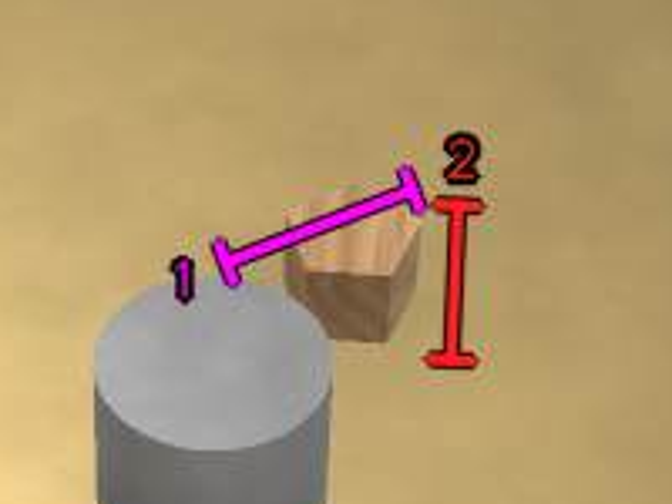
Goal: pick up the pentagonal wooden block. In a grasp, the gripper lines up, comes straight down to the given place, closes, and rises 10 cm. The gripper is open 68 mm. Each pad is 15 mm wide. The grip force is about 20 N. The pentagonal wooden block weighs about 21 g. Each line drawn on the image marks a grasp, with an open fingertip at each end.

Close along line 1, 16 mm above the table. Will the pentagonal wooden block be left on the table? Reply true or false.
false
